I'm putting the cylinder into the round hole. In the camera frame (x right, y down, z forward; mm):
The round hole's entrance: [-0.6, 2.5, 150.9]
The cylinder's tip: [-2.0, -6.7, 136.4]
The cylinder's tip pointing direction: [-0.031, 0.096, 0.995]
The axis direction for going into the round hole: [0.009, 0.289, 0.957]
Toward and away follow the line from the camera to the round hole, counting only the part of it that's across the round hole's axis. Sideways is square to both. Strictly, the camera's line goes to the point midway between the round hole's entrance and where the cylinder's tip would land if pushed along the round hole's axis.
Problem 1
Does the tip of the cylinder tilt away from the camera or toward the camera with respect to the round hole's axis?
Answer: Away
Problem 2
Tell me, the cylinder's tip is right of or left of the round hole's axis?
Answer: Left
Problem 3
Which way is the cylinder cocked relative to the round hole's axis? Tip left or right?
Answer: Left
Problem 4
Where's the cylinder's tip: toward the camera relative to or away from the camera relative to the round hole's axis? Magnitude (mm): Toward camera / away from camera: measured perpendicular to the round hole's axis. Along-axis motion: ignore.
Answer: Away, 5 mm
